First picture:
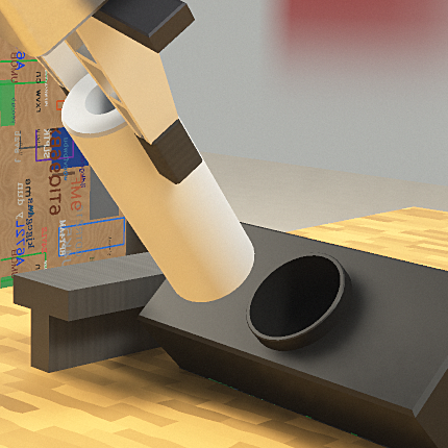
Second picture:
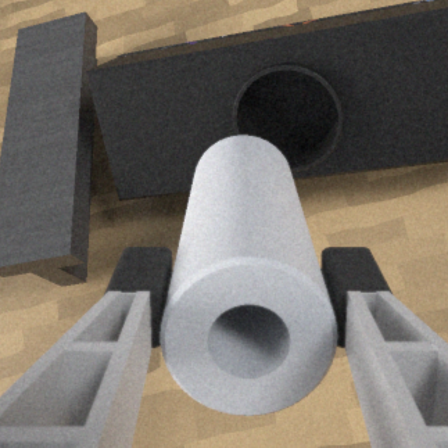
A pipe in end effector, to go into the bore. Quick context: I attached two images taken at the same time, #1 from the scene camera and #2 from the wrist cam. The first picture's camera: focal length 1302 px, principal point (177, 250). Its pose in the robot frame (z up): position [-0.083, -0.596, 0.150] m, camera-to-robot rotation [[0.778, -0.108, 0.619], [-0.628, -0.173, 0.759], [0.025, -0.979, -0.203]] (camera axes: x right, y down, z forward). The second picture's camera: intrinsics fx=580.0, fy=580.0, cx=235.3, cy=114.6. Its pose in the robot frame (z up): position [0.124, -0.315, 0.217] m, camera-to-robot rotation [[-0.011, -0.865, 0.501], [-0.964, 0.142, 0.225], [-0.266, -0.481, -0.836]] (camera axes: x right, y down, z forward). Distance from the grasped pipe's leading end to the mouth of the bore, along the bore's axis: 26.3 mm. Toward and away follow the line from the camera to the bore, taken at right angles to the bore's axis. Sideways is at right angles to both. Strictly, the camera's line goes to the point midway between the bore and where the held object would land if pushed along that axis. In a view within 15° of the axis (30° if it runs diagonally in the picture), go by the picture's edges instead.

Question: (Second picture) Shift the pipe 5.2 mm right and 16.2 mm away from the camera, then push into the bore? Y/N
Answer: No. That move goes the wrong way. Tilt the pipe's rear end 9 degrees left and 7 degrees away from the camera, pivoting on its tip. Shift the pipe 5.2 mm right and 16.2 mm toward the camera. Then guide it straight in.
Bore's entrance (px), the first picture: (294, 295)
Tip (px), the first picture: (212, 265)
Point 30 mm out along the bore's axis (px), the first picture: (250, 240)
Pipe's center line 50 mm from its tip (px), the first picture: (152, 169)
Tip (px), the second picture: (242, 182)
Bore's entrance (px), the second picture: (286, 120)
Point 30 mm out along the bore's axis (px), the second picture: (276, 147)
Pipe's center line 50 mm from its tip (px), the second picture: (245, 254)
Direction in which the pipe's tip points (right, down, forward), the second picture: [0.00, -0.21, 0.98]
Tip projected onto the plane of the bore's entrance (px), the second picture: (255, 154)
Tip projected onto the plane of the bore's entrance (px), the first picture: (250, 312)
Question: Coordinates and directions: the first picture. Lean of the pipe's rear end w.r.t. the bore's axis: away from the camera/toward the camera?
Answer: Toward
